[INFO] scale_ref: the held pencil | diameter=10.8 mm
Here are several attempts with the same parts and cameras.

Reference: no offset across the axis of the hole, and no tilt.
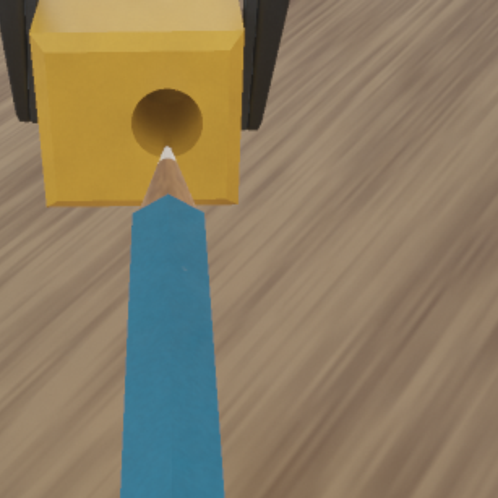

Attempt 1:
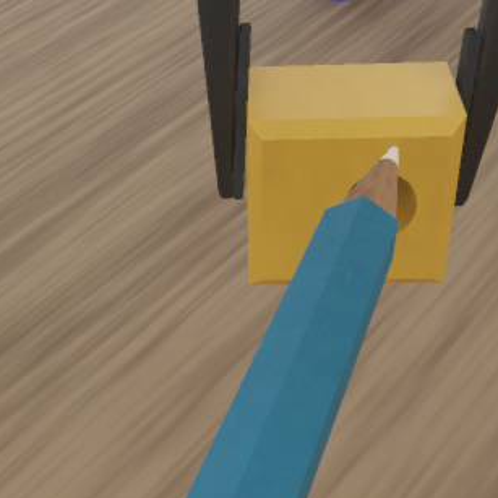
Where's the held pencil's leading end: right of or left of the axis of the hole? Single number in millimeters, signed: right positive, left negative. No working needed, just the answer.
3.8
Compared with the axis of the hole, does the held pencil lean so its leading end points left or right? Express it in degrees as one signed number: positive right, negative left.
15
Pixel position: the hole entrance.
(379, 206)
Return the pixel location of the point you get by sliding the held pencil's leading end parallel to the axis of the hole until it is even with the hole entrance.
(391, 138)
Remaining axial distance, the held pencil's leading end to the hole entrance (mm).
4.2 mm
